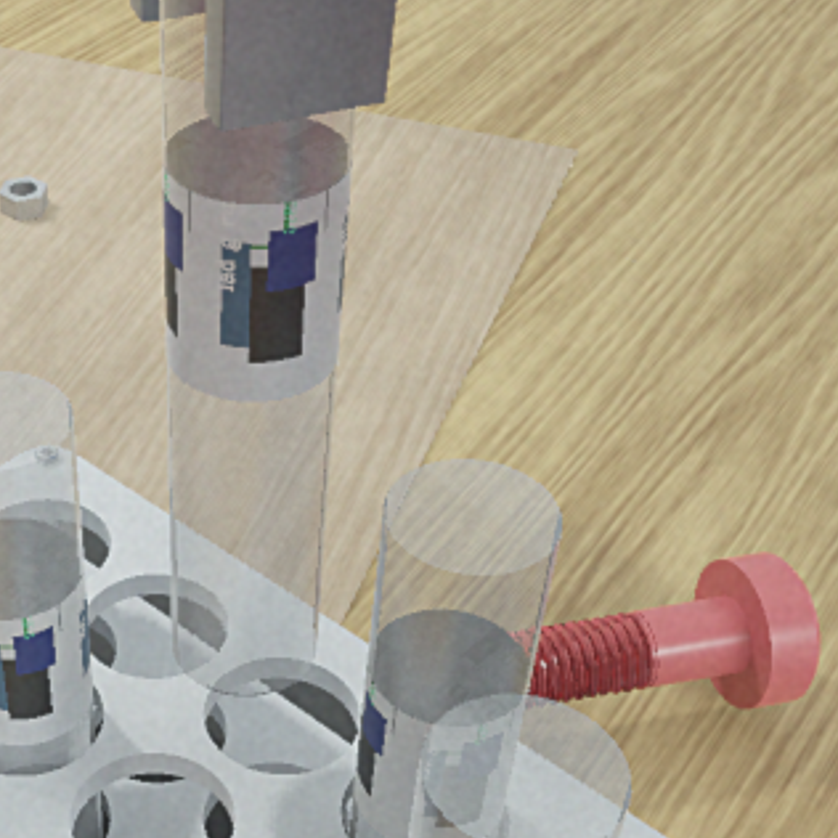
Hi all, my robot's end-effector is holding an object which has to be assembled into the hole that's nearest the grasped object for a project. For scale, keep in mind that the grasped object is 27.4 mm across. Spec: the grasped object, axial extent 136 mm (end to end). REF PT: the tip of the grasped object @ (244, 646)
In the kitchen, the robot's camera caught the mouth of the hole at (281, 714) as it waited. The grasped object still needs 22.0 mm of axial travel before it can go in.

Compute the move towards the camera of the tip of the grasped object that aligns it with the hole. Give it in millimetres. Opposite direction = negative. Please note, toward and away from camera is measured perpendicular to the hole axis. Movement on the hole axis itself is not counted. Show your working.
Leading end at (244, 646), hole at (281, 714)
Gap along the axis ≈ 22.0 mm
Pushed straight in, it lands at (242, 723)
Its miss has a component of 10.8 px towards the camera
Scale that way ≈ 3.75 px/mm
Offset = 10.8 / 3.75 = 2.9 mm
Answer: -2.9

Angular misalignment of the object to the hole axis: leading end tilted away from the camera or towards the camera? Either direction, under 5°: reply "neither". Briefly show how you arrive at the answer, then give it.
Leading end at (244, 646)
50 mm back along its center line: (249, 439)
If it were straight, that would be at (249, 439)
The difference has a component of 0.0 px towards the camera
At about 3.72 px/mm, that's 0.0 / 3.72 = 0.0 mm
Its back end leans asin(0.0 / 50) = 0° that way
Answer: neither

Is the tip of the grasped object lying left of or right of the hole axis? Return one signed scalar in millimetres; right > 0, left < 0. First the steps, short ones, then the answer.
Leading end at (244, 646), hole at (281, 714)
Gap along the axis ≈ 22.0 mm
Pushed straight in, it lands at (242, 723)
Its miss has a component of 39.2 px left
Scale that way ≈ 5.02 px/mm
Offset = 39.2 / 5.02 = 7.8 mm
Answer: -7.8
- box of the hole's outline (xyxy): [203, 657, 360, 774]
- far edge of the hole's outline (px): (283, 657)
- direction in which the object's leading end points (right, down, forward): [0.03, 0.72, 0.70]
